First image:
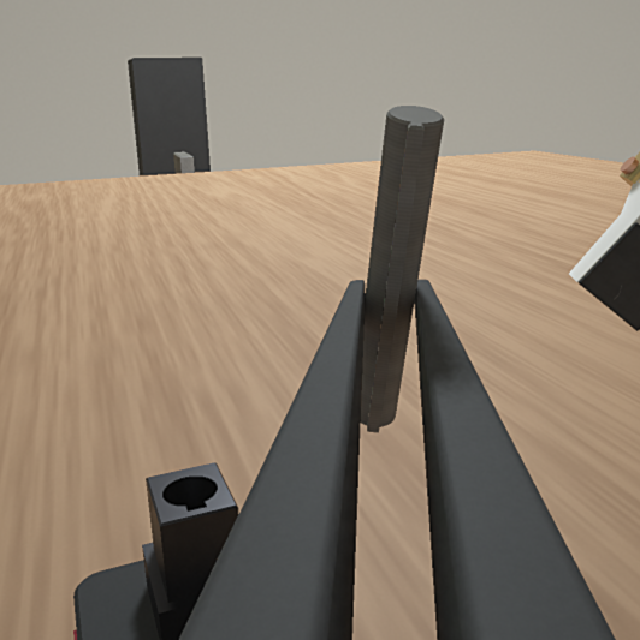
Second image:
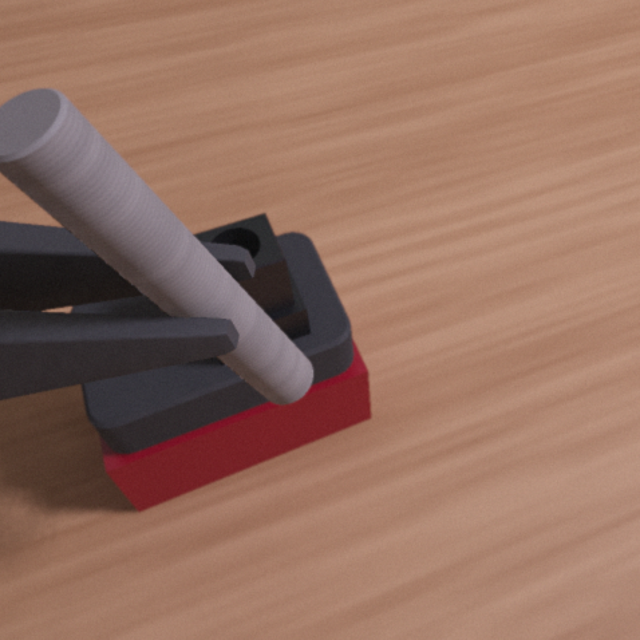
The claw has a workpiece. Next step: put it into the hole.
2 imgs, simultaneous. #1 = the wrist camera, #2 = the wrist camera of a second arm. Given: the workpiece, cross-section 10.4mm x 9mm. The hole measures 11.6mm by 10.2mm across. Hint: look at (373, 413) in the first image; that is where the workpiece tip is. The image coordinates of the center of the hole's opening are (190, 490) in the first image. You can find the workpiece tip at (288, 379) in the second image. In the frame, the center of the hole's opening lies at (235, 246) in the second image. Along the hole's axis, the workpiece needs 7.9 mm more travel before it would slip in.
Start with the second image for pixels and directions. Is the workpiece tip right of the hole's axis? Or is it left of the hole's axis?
right
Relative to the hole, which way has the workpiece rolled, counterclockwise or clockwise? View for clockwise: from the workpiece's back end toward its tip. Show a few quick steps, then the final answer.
Across its tip, its midline runs from (285, 403) to (291, 356)
Matched to the hole, that would run from (296, 399) to (280, 359)
So it's rolled about 27° clockwise
Answer: clockwise
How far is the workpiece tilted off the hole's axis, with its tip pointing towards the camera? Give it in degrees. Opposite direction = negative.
0
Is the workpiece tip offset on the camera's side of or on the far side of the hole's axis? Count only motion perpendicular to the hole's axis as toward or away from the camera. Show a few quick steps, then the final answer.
The second image: tip at (288, 379), hole at (235, 246)
The first image: tip at (373, 413), hole at (190, 490)
Let g be the gap along the axis, d the offset away from the second image's camera, and s the offset to the right in the second image
s ≈ 3.0 mm
In the second image it looks -23.1 mm out along the axis: 0.66 g + 0.75 d - 0.01 s = -23.1
In the first image it looks 9.6 mm out along the axis: 0.85 g - 0.04 d + 0.52 s = 9.6
Solving: g = 7.7 mm, d = -37.5 mm
Answer: camera's side
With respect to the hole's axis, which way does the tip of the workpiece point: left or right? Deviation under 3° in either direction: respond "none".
right
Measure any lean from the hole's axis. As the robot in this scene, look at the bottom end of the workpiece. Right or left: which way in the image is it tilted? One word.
right
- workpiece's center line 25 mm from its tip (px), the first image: (387, 311)
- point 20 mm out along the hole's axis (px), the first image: (180, 392)
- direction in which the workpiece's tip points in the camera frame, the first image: [-0.07, 0.84, 0.54]
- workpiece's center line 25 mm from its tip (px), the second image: (214, 308)
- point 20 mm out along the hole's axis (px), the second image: (215, 175)
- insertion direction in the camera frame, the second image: [-0.03, 0.63, 0.78]
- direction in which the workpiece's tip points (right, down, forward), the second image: [0.24, 0.52, 0.82]
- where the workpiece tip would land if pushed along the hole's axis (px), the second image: (293, 402)
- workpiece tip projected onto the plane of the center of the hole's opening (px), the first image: (373, 448)
